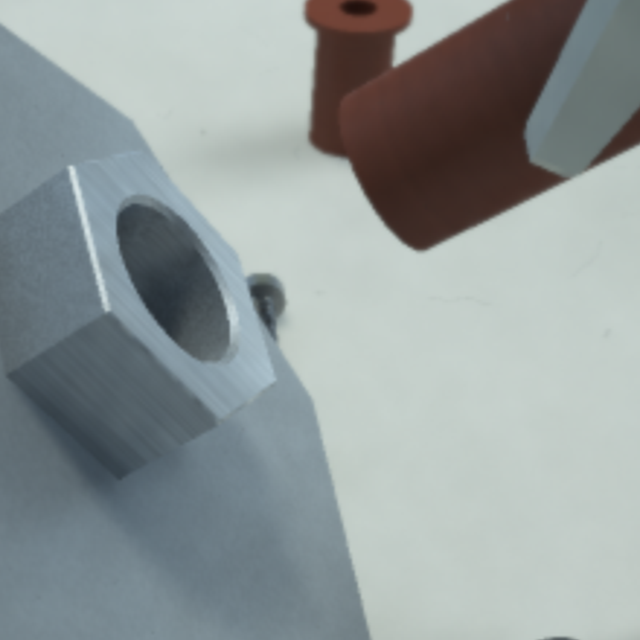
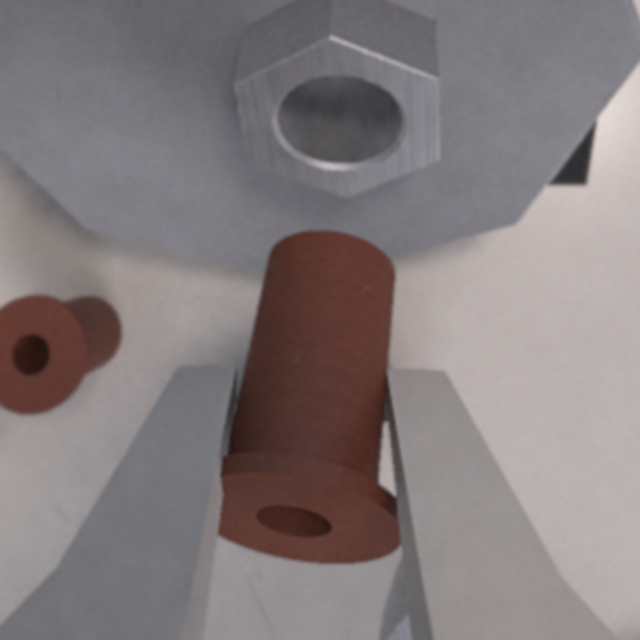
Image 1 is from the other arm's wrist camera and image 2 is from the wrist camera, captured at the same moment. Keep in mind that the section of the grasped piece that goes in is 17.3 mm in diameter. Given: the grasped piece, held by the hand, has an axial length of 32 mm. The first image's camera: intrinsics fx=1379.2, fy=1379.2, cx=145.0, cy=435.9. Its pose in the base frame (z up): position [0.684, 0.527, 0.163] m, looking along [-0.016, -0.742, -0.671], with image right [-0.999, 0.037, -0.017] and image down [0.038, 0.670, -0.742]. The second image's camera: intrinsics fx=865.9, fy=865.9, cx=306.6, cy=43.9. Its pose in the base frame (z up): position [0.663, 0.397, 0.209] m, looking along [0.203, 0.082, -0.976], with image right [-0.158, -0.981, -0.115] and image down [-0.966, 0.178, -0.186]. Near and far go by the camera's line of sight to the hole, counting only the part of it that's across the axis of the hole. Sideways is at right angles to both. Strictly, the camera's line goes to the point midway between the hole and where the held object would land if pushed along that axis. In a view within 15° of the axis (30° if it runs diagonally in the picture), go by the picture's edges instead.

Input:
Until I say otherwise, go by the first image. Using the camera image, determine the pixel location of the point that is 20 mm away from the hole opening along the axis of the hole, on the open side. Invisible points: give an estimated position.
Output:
(333, 184)
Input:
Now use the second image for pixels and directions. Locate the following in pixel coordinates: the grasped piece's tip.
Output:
(331, 269)
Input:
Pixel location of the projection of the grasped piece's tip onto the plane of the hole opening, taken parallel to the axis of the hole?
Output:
(338, 133)
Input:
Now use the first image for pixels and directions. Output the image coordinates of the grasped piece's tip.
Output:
(388, 172)
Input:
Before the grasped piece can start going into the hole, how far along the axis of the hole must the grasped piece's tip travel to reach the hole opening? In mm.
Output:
25 mm
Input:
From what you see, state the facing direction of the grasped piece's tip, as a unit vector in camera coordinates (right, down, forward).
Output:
[-0.75, 0.36, 0.55]
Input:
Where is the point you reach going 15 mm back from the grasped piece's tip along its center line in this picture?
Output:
(525, 97)
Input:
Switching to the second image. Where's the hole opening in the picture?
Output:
(339, 125)
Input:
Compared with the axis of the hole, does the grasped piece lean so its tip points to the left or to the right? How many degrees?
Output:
Right, 5 deg
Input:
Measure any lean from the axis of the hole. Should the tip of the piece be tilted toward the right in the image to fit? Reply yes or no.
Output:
no
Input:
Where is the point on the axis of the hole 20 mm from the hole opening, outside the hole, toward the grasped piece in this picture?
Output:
(334, 229)
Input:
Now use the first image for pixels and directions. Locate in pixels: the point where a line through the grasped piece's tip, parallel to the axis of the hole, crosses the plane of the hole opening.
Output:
(191, 292)
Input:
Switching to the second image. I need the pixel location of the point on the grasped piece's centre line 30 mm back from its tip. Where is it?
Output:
(296, 504)
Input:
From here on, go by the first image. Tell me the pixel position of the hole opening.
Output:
(180, 279)
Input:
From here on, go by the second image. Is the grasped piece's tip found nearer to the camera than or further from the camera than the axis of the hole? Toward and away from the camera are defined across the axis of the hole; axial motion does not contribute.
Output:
Further
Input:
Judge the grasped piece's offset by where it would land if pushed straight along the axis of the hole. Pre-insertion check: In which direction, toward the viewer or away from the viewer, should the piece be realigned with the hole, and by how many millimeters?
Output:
Toward the viewer, 2 mm
